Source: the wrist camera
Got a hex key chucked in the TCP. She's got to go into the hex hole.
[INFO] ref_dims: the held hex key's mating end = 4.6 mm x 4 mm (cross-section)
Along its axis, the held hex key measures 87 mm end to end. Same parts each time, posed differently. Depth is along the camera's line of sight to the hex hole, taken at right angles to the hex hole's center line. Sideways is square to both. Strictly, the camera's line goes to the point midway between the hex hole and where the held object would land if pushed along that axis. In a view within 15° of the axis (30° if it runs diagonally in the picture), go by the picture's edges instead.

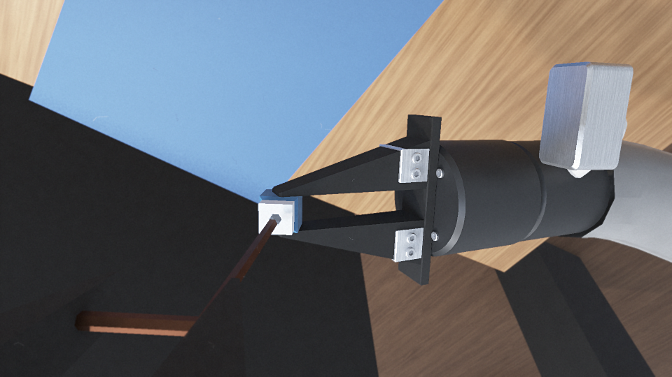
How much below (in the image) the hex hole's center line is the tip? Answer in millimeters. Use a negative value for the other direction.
0.0

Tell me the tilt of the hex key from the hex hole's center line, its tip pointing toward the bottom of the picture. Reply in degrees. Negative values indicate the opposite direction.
0.0
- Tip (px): (272, 223)
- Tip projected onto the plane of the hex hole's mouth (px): (275, 219)

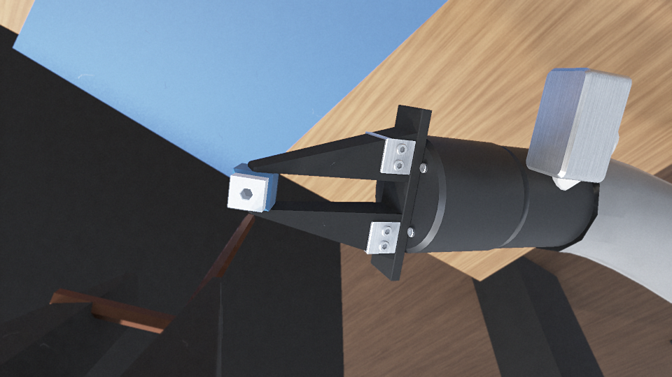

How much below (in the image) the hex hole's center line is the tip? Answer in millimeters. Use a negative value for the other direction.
10.6

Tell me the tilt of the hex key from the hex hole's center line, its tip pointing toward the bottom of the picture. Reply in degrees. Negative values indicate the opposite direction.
-1.5
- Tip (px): (250, 218)
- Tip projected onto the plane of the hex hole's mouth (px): (250, 218)

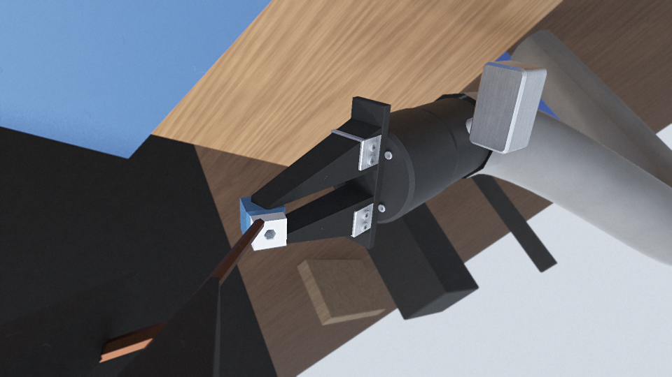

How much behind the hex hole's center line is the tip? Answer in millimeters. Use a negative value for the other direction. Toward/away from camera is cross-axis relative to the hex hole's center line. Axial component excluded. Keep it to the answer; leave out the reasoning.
-8.7

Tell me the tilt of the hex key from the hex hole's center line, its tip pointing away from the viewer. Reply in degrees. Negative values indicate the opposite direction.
22.6
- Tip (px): (259, 223)
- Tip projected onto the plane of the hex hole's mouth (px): (259, 221)

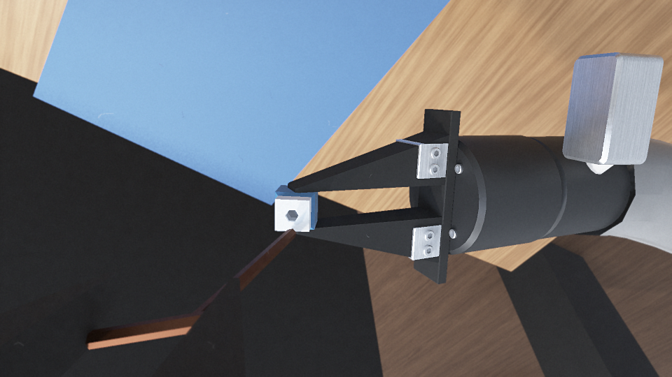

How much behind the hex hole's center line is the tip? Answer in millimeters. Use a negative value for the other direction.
6.4

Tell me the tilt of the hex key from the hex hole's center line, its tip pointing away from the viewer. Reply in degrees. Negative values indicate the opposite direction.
0.0
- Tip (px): (291, 233)
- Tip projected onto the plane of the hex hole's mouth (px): (292, 231)

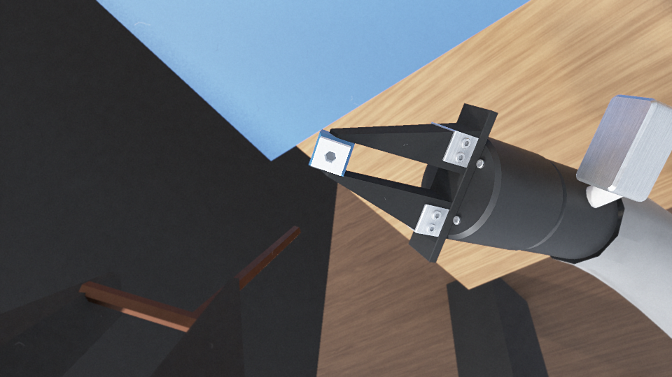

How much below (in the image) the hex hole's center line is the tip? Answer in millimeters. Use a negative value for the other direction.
28.6

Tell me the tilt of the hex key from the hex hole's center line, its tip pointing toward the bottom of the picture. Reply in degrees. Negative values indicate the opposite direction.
2.7
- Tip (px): (296, 230)
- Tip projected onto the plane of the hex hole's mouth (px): (303, 215)

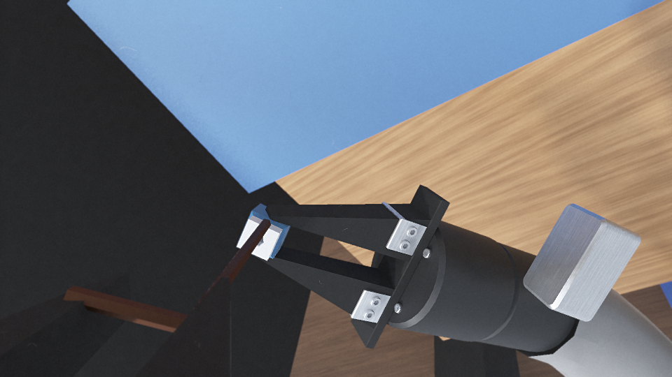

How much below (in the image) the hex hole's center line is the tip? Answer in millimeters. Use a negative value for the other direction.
-8.3

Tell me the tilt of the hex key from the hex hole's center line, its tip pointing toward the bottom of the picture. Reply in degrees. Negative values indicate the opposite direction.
-1.7
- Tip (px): (266, 223)
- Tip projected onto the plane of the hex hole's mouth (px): (267, 222)

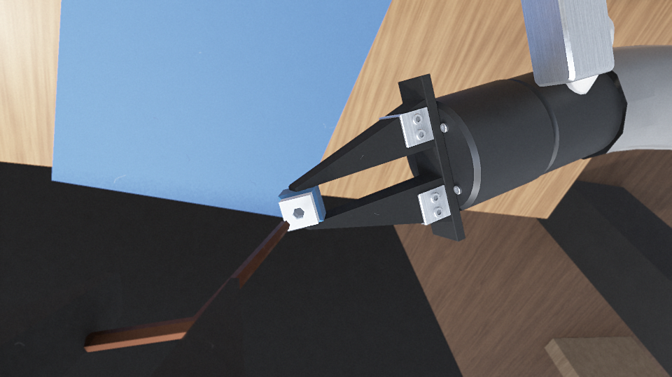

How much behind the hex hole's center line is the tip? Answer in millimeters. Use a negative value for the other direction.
3.5
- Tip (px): (285, 225)
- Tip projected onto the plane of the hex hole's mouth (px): (290, 217)

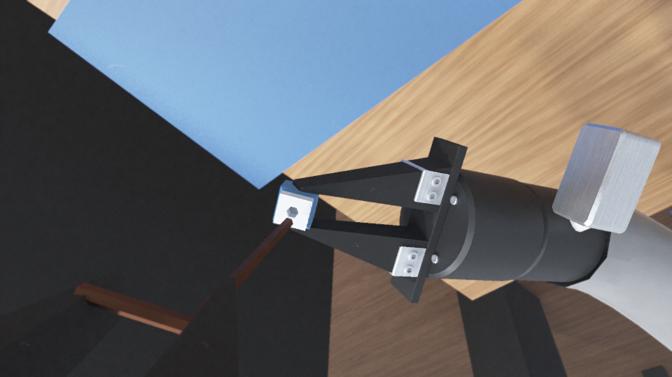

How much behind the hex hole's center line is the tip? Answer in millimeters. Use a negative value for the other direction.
1.6

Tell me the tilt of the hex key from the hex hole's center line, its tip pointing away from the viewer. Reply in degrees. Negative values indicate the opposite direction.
-3.9
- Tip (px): (288, 222)
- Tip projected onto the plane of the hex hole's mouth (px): (292, 215)
